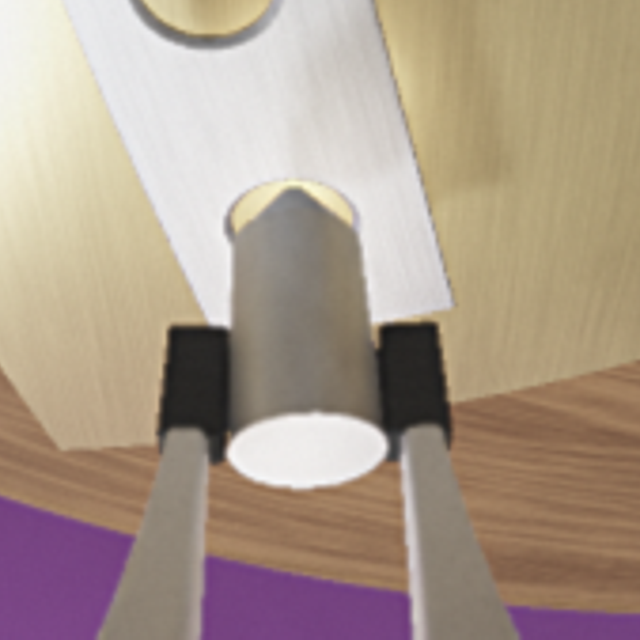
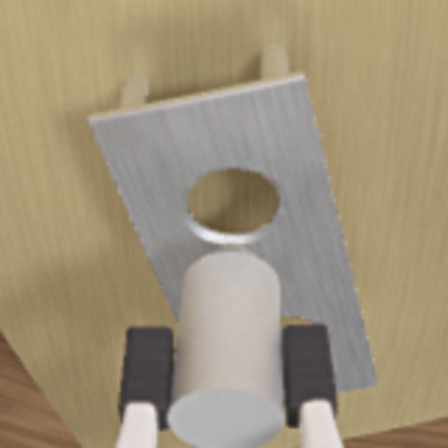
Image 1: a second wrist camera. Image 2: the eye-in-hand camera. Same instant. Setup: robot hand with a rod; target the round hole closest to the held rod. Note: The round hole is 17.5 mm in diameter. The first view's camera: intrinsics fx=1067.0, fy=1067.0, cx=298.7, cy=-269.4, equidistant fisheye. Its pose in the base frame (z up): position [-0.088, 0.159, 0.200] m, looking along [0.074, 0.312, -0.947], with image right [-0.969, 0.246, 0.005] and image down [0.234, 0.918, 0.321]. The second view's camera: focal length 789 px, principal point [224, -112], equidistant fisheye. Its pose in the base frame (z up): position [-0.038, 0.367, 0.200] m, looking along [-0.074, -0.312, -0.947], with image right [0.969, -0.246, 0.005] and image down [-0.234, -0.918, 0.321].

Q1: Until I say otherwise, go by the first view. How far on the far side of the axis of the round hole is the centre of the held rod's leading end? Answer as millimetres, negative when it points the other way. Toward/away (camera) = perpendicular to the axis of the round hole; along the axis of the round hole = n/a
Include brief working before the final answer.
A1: The first view: tip at [293, 194], round hole at [292, 227]
The second view: tip at [232, 250], round hole at [233, 206]
Let g be the gap along the axis, d the offset away from the first view's camera, and s the offset to the right in the first view
s ≈ 0.2 mm
In the first view it looks -4.7 mm out along the axis: 0.71 g + 0.7 d = -4.7
In the second view it looks 8.4 mm out along the axis: 0.67 g - 0.74 d - 0.02 s = 8.4
Solving: g = 2.4 mm, d = -9.2 mm
Answer: -9.2

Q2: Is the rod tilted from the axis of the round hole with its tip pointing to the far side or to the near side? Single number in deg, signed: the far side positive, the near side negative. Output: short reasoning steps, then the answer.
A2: Tip at [293, 194]
30 mm back along its center line: [303, 372]
If it were straight, that would be at [294, 364]
The difference has a component of 9.3 px to the far side
At about 4.88 px/mm, that's 9.3 / 4.88 = 1.9 mm
Its rear end leans asin(1.9 / 30) = 4° that way, so its tip points to the near side
Answer: -4
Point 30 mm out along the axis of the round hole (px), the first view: [292, 391]
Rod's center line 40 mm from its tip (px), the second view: [226, 414]
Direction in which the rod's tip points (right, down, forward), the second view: [0.03, -0.26, 0.97]
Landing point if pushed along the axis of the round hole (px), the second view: [232, 241]
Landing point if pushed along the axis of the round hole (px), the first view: [293, 182]
